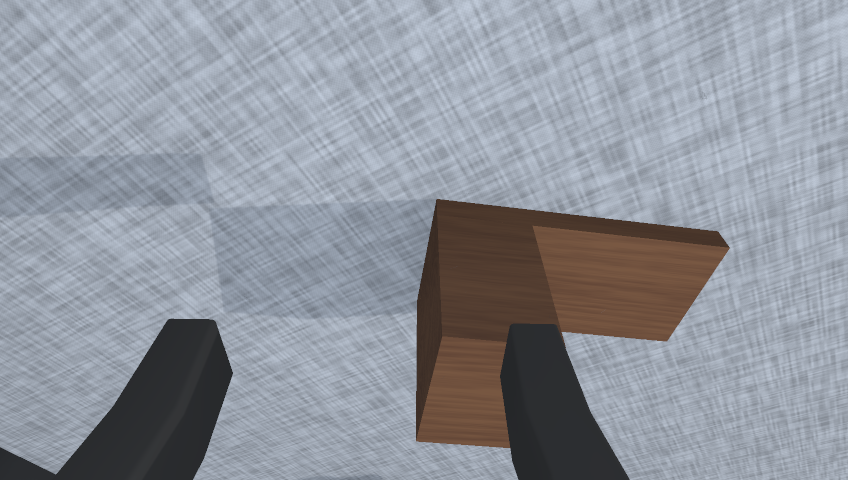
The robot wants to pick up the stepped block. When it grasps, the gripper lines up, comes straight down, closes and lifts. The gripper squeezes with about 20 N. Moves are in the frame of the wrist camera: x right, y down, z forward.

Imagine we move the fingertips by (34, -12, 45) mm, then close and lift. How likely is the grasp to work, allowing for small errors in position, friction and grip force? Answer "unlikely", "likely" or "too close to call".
likely
